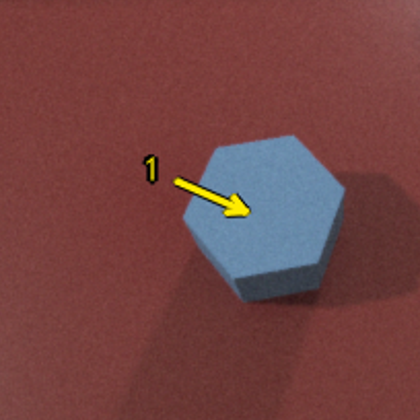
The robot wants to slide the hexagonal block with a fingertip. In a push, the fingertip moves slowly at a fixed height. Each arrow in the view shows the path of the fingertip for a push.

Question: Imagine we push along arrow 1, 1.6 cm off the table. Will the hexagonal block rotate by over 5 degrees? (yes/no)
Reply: no

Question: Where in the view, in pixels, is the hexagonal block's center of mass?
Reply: (268, 219)
